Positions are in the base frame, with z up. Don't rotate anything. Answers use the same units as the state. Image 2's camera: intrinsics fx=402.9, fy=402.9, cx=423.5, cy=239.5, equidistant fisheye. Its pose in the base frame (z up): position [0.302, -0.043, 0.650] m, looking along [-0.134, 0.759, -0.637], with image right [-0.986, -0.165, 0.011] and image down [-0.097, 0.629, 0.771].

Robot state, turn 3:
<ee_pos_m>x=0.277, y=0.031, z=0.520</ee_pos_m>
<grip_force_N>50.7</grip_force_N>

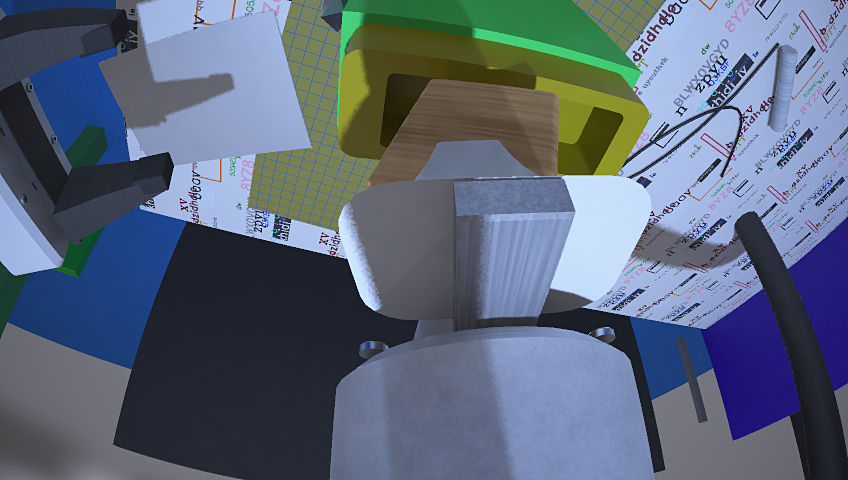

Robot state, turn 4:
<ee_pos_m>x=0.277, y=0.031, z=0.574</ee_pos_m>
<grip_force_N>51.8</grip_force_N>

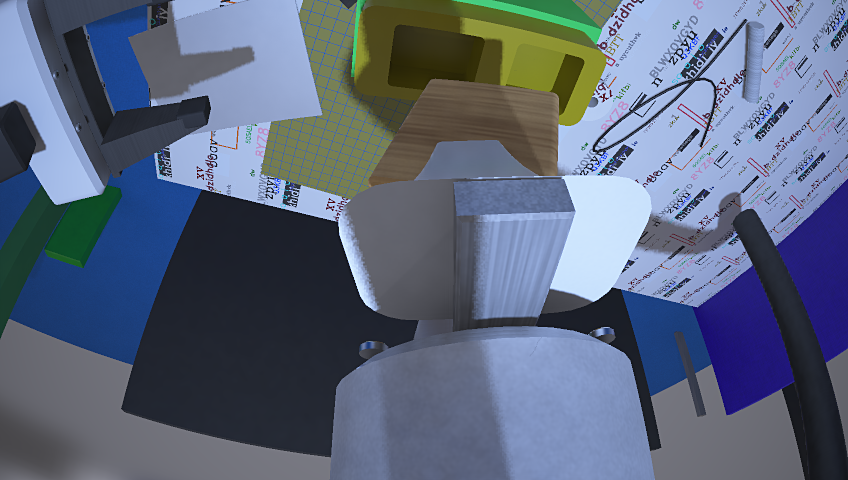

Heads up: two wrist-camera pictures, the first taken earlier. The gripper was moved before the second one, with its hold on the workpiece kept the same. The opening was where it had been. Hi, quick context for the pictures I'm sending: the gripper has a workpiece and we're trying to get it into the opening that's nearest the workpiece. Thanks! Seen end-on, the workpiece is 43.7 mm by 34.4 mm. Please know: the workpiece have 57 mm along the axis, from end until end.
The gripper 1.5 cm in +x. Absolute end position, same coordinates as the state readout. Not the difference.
x=0.292, y=0.031, z=0.574
